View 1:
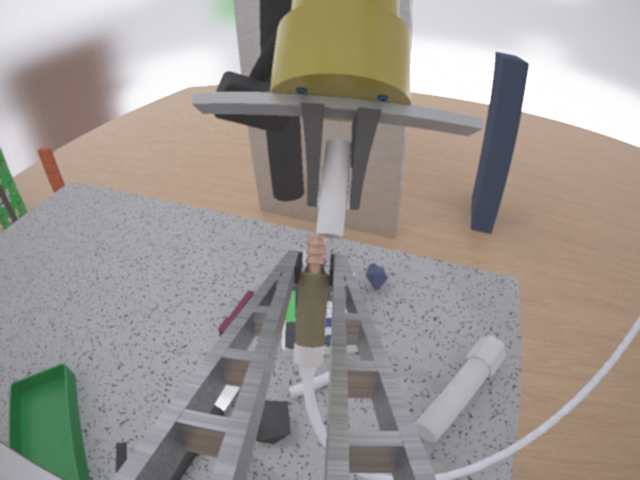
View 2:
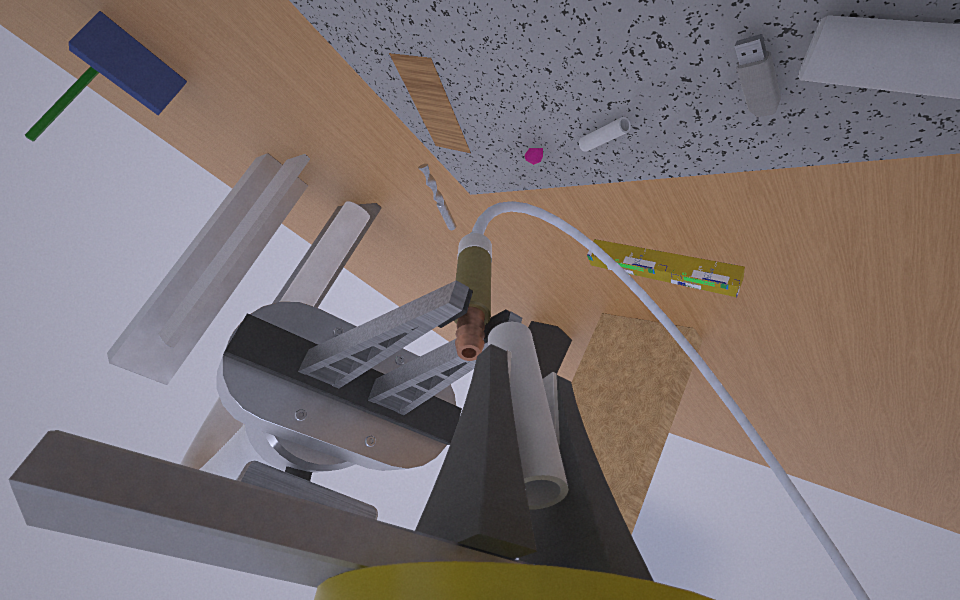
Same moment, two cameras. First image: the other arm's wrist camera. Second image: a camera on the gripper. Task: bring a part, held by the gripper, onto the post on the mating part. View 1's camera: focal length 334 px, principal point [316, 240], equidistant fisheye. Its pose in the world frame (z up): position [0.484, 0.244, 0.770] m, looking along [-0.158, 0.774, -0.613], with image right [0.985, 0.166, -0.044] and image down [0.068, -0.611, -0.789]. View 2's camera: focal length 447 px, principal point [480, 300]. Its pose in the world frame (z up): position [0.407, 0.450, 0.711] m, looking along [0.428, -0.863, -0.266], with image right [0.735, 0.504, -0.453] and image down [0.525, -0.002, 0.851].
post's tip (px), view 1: [317, 236]
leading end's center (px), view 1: [329, 236]
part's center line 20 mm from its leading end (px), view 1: [334, 190]
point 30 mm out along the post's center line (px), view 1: [322, 160]
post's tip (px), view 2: [469, 353]
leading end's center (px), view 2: [509, 338]
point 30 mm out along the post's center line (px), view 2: [462, 455]
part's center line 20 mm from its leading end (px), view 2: [520, 398]
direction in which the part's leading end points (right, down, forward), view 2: [-0.06, -0.60, 0.80]
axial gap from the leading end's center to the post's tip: 1 mm
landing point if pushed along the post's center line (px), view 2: [509, 335]
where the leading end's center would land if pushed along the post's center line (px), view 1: [329, 237]
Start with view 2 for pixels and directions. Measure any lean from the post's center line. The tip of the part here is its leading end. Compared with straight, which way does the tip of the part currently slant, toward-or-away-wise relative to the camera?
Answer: Away from the camera
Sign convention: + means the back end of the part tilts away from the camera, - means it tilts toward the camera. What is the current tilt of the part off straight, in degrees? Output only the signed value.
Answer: -4
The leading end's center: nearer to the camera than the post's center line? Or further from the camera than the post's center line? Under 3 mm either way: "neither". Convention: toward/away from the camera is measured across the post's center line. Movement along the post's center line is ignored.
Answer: nearer
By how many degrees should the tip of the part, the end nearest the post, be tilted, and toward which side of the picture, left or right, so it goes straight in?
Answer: 5° to the right
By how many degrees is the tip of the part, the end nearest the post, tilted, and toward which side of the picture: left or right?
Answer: 5° to the left
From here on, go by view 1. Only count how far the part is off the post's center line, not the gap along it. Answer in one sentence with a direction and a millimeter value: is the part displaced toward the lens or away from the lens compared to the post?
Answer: It is displaced 12 mm away from the lens.
